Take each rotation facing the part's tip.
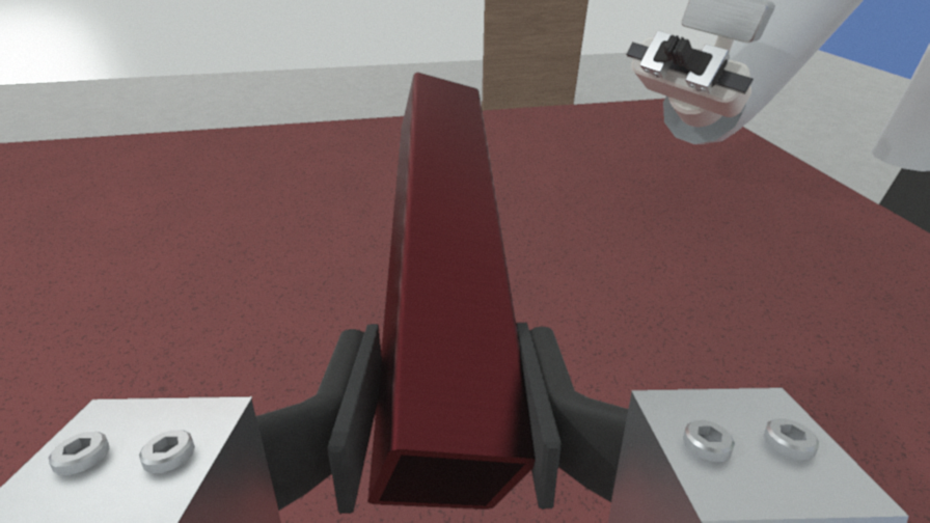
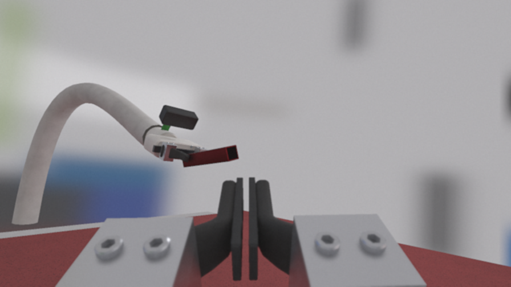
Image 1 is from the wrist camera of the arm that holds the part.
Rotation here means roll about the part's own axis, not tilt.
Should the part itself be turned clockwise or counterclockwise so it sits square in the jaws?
clockwise
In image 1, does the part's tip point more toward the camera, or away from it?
away
